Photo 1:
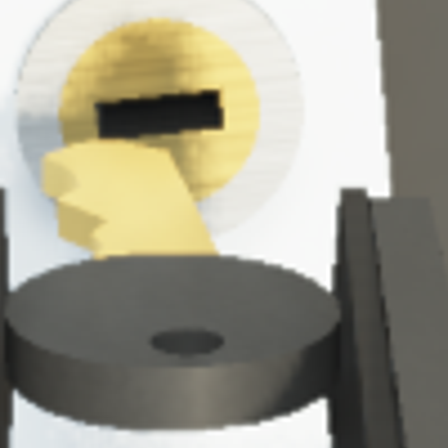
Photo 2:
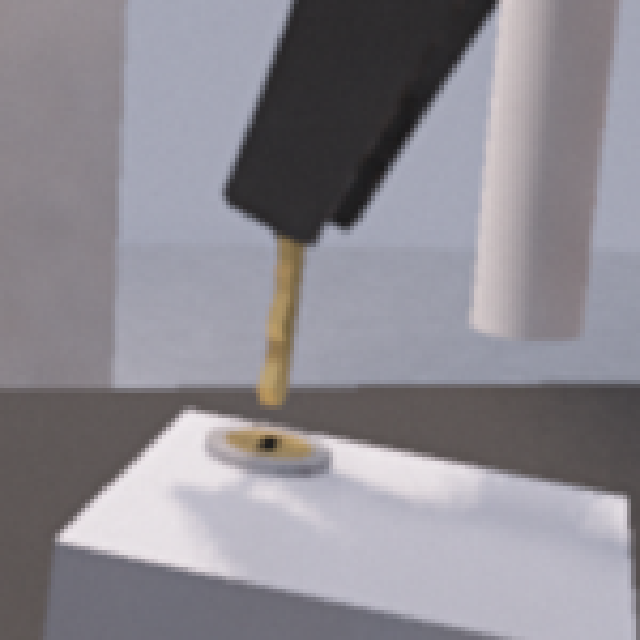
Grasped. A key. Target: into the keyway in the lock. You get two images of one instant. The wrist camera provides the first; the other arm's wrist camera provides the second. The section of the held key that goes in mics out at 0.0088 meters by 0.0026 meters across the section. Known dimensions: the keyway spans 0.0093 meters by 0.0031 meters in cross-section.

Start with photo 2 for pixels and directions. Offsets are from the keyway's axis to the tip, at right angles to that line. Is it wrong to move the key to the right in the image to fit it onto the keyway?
No

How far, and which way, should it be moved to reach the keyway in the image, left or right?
0.6 mm right

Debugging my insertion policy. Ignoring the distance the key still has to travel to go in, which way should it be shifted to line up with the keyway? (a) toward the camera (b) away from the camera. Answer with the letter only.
b

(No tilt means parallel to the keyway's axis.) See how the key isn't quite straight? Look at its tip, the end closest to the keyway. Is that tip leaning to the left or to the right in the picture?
Right

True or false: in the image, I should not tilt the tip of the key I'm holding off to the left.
False

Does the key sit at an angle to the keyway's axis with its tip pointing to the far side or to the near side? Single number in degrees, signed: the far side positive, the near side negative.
-8.2

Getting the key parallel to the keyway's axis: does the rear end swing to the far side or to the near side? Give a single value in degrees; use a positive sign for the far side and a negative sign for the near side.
-8.2
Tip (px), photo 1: (99, 159)
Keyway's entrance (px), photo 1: (159, 115)
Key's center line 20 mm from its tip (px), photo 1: (136, 250)
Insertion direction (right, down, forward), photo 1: [0.00, -0.37, 0.93]
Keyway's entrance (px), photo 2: (269, 443)
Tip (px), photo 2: (271, 403)
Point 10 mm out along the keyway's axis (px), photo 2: (278, 385)
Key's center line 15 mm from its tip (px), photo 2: (283, 311)
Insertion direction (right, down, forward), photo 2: [-0.14, 0.97, 0.21]
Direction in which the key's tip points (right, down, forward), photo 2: [-0.12, 0.99, 0.07]
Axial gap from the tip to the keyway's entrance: 7.9 mm
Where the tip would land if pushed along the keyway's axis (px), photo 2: (264, 450)
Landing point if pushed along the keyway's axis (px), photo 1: (100, 122)
